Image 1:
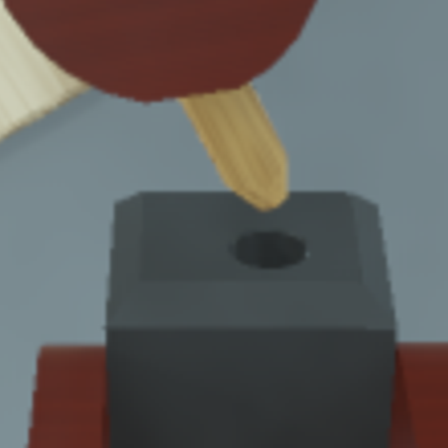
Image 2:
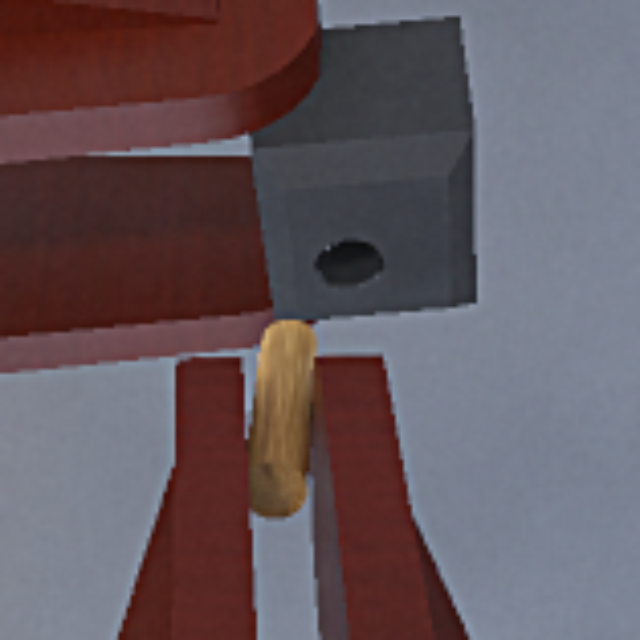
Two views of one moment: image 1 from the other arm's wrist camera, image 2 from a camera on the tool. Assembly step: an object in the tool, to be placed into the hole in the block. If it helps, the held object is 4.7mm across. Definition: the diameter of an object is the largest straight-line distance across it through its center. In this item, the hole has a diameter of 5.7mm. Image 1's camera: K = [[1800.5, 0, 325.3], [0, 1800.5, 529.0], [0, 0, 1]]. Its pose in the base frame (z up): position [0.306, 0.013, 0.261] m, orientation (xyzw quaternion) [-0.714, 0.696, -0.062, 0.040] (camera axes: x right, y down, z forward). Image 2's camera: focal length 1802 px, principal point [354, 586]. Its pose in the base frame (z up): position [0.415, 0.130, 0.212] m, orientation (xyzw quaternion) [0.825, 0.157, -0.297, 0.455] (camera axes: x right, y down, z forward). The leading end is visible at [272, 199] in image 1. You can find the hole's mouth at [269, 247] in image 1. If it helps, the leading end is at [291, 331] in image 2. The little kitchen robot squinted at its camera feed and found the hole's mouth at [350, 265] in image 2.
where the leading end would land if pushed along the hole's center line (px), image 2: [287, 270]
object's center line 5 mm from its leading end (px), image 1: [241, 142]

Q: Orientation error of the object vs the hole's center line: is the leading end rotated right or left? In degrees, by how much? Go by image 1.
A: 26° right

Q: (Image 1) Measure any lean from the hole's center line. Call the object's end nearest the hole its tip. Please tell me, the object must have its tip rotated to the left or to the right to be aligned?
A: To the left.
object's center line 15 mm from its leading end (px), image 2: [282, 411]

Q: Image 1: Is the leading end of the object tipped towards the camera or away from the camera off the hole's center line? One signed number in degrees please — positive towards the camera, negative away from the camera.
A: -4
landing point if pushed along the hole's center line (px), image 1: [270, 285]

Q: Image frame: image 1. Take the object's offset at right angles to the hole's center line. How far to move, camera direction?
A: 5.4 mm away from the camera.

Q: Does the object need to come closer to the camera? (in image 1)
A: No.
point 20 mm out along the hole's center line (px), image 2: [365, 452]
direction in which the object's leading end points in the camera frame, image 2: [0.02, -0.53, 0.85]
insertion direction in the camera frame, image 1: [-0.04, 0.78, 0.63]

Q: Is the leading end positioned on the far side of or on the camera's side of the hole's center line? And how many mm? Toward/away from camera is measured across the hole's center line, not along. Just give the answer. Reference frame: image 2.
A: 0.1 mm to the far side

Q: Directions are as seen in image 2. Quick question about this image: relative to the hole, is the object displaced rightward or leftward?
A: It's displaced leftward.

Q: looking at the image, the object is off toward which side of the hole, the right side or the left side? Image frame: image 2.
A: the left side
